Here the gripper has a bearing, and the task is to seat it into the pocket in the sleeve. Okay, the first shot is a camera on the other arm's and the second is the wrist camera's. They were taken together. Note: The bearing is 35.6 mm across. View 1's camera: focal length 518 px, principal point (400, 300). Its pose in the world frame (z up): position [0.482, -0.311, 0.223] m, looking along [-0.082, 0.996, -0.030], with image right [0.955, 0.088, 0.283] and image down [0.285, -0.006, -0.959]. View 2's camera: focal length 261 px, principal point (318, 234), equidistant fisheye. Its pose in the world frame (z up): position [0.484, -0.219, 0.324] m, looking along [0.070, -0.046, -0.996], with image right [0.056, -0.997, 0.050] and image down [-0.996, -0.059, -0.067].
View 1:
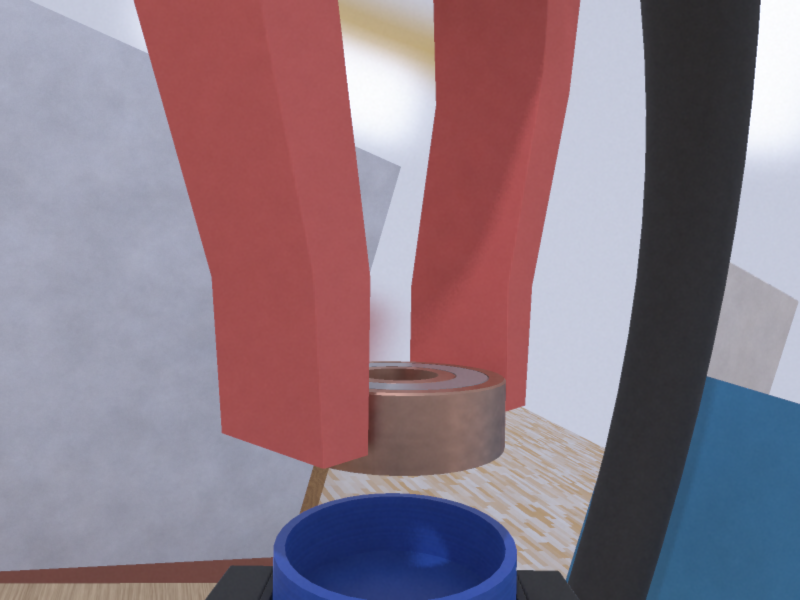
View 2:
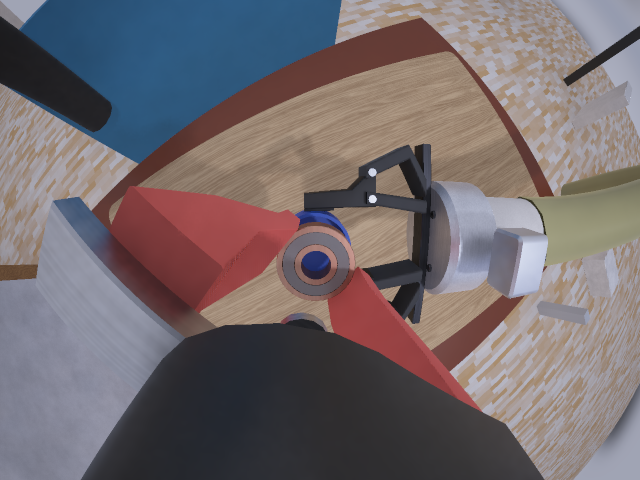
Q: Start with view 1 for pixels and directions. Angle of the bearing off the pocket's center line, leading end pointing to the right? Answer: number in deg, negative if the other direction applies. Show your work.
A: Leading end at (397, 439)
10 mm back along its center line: (398, 380)
If it were straight, that would be at (398, 380)
The difference has a component of 0.1 px to the right
At about 5.94 px/mm, that's 0.1 / 5.94 = 0.0 mm
Its tail end leans asin(0.0 / 10) = 0° that way
Final answer: 0
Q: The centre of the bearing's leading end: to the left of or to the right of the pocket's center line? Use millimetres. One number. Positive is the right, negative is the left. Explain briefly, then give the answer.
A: Leading end at (397, 439), pocket at (395, 538)
Gap along the axis ≈ 16.7 mm
Pushed straight in, it lands at (395, 538)
Its miss has a component of 0.0 px to the right
Scale that way ≈ 5.93 px/mm
Offset = 0.0 / 5.93 = 0.0 mm
Final answer: 0.0
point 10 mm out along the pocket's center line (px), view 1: (396, 479)
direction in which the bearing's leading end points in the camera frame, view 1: [-0.02, 1.00, 0.01]
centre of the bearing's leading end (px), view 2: (315, 258)
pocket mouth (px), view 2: (314, 249)
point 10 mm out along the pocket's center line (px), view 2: (315, 254)
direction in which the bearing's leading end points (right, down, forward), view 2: [-0.03, -0.20, 0.98]
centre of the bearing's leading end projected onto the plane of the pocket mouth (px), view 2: (314, 249)
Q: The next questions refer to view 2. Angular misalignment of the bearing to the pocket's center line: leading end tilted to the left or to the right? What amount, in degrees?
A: 0 degrees
